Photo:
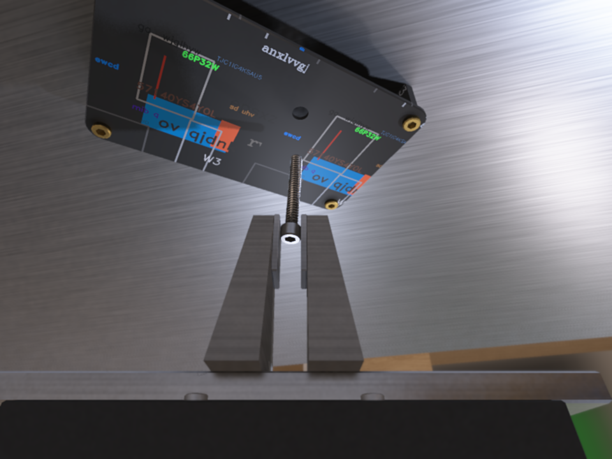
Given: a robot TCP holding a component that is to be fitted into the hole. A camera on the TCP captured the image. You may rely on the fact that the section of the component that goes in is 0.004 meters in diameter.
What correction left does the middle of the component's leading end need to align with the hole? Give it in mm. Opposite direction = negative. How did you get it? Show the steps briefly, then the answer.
Tip at [296, 158], hole at [300, 113]
Gap along the axis ≈ 11.9 mm
Pushed straight in, it lands at [295, 133]
Its miss has a component of 5.0 px left
Scale that way ≈ 2.92 px/mm
Offset = 5.0 / 2.92 = 1.7 mm
Answer: -1.7
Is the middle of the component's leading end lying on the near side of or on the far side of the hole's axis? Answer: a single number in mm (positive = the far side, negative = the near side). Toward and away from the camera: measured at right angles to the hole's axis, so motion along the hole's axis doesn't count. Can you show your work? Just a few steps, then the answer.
Tip at [296, 158], hole at [300, 113]
Gap along the axis ≈ 11.9 mm
Pushed straight in, it lands at [295, 133]
Its miss has a component of 20.2 px to the far side
Scale that way ≈ 2.3 px/mm
Offset = 20.2 / 2.3 = 8.8 mm
Answer: 8.8
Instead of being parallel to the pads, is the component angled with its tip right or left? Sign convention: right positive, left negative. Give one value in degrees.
3
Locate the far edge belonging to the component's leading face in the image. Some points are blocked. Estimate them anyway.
[296, 162]
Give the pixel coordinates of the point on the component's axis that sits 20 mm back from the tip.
[292, 207]
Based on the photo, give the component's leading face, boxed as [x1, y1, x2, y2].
[290, 154, 302, 162]
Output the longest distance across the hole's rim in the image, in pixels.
16 px
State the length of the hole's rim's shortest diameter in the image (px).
13 px
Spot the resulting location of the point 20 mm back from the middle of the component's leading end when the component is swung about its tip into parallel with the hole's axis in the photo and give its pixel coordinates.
[297, 205]
